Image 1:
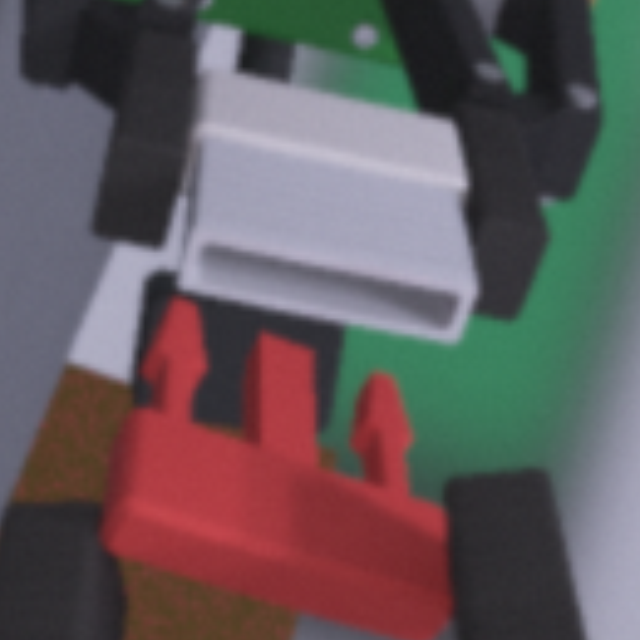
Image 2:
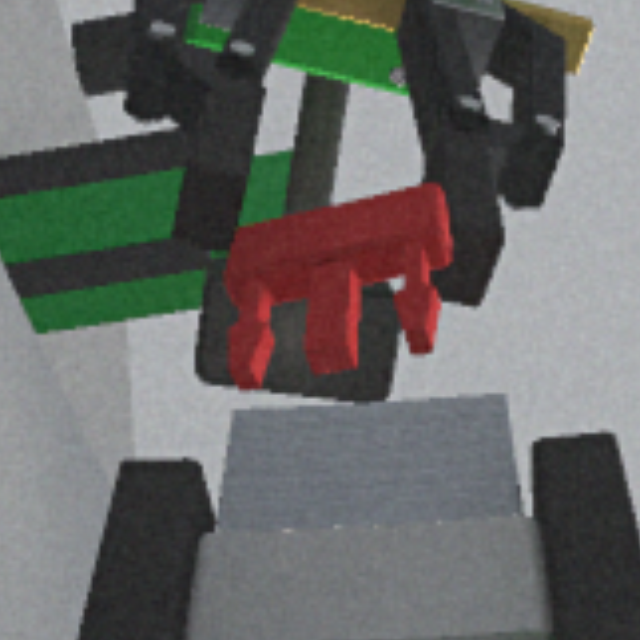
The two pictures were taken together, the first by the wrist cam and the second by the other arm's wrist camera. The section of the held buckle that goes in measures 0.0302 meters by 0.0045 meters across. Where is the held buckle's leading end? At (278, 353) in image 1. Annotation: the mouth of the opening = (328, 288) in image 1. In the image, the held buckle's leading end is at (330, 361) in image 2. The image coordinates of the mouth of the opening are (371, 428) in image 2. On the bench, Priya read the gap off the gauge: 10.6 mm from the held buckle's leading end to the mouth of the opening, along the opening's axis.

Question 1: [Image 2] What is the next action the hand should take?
Roll the held buckle 11° anticlockwise, as seen from its back end. Shift the held buckle 5.7 mm to the right and 2.2 mm further from the camera. Then slide it straight in.

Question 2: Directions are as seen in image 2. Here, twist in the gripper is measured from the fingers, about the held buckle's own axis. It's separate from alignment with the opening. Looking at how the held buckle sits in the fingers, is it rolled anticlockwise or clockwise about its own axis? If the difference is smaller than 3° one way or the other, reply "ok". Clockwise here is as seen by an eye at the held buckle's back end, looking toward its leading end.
Clockwise
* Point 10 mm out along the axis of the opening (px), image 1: (331, 339)
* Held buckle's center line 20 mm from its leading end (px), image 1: (280, 472)
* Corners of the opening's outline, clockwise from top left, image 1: (202, 241), (463, 294), (448, 331), (192, 280)
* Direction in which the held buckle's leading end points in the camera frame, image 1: [-0.08, -0.39, 0.92]
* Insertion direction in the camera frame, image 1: [-0.07, -0.40, 0.91]
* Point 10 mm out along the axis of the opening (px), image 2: (372, 378)
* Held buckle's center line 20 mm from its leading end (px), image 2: (335, 277)
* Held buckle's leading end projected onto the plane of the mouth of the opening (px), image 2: (327, 413)
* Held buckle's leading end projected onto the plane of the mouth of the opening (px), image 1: (278, 299)
